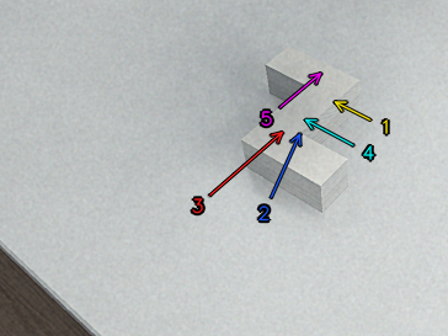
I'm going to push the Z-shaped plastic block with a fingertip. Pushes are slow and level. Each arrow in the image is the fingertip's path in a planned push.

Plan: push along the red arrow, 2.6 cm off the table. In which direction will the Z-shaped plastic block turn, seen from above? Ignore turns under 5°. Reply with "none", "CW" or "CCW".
none
